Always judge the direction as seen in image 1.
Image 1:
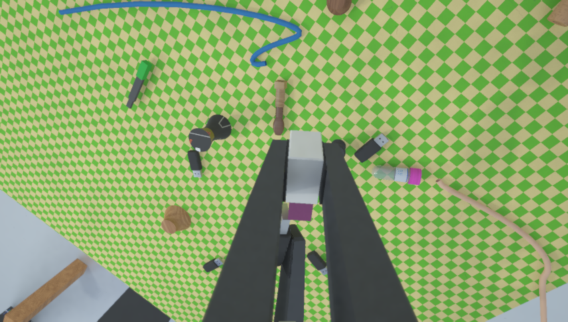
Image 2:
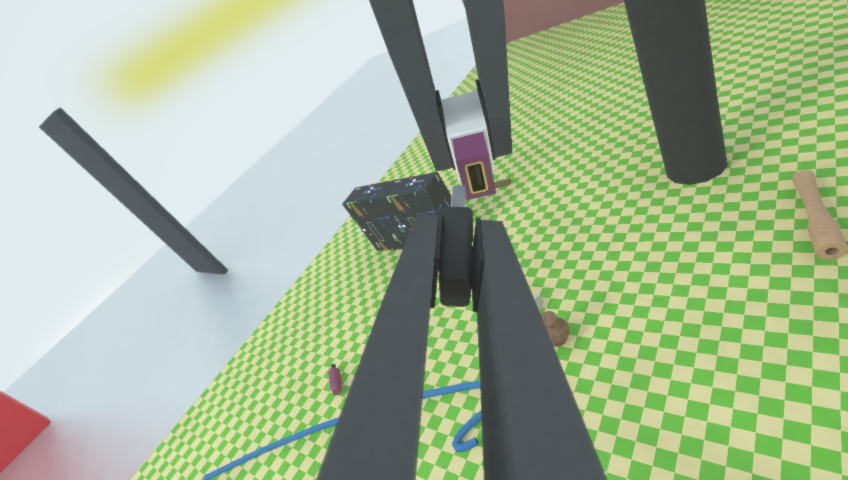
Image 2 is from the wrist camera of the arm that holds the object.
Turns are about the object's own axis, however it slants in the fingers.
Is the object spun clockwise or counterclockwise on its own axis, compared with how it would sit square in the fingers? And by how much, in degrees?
5.4° clockwise
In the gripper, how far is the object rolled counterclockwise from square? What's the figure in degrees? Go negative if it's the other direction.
-5.4
